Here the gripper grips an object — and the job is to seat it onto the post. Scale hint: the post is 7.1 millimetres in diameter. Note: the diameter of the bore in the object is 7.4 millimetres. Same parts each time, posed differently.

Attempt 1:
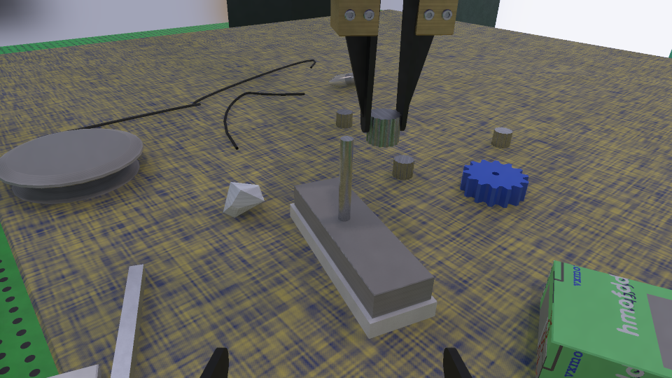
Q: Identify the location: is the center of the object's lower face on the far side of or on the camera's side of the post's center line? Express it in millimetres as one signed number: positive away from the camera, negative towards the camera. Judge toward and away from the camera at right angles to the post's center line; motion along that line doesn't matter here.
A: -8.0

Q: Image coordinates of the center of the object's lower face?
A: x=382, y=140

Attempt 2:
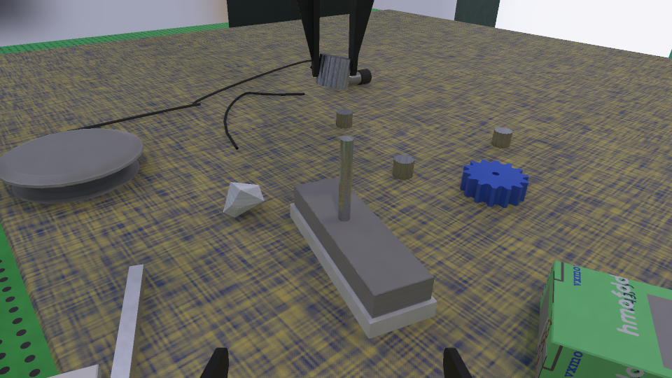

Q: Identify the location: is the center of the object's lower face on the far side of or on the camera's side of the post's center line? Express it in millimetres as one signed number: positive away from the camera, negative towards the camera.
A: 5.2

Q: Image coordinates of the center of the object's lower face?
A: x=331, y=85

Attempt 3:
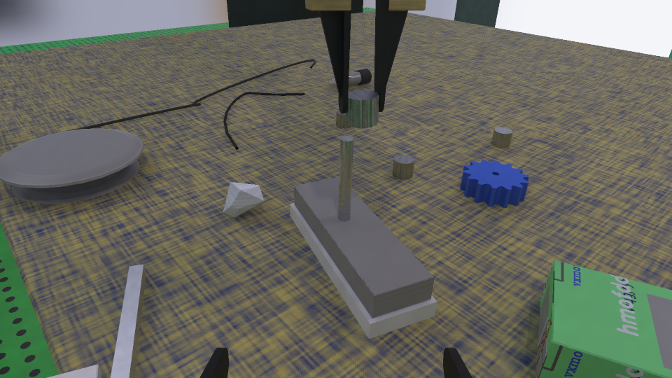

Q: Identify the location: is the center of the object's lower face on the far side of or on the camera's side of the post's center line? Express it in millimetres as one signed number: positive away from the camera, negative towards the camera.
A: -3.3

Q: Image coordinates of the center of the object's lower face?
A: x=362, y=122

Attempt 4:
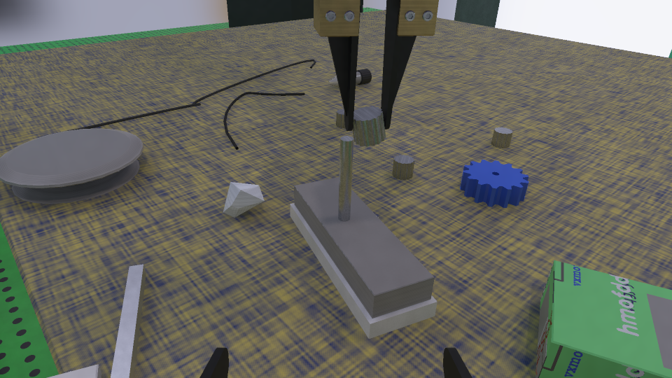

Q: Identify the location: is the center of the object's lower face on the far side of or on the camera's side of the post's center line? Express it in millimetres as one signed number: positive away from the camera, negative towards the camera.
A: -3.1

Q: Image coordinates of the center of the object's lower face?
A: x=369, y=138

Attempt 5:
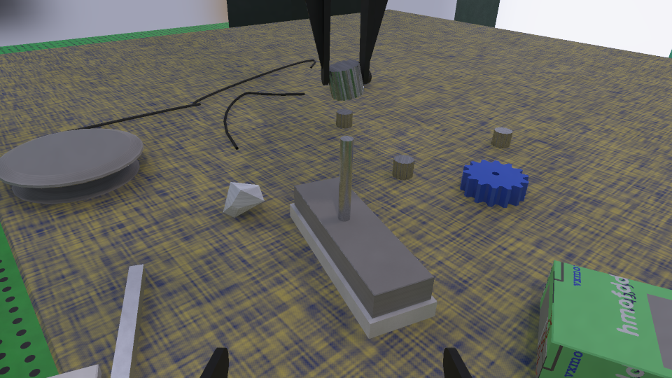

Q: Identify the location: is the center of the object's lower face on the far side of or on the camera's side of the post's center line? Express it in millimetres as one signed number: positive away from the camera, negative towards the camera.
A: -2.1

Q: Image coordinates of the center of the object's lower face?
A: x=348, y=94

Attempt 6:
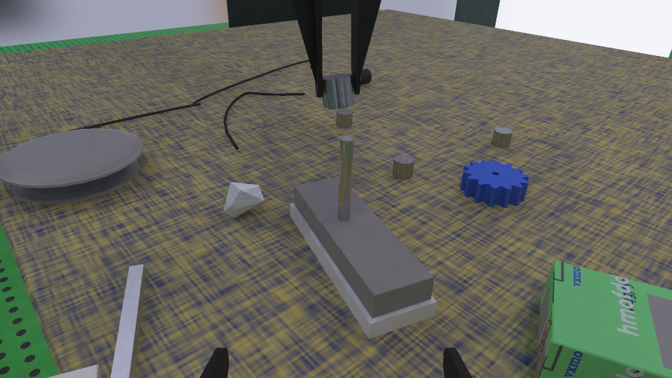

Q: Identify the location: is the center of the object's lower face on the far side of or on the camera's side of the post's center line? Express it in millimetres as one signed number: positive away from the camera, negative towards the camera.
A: 0.2

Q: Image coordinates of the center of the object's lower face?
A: x=339, y=105

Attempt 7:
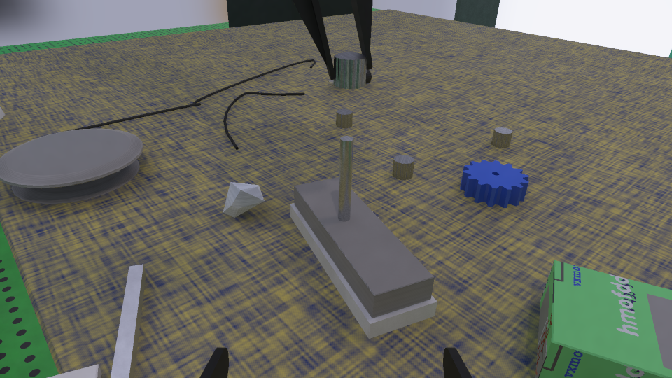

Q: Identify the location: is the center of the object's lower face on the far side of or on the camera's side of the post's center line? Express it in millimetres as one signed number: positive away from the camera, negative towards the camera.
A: 8.8

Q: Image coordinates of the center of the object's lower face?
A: x=349, y=84

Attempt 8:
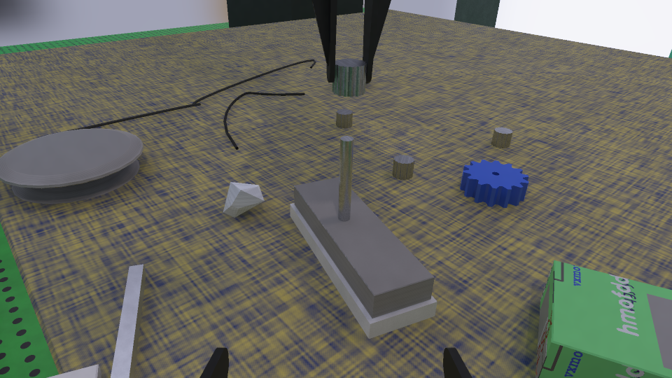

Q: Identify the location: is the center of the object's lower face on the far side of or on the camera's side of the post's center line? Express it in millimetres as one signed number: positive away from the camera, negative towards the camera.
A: 0.0

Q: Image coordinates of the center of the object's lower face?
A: x=348, y=91
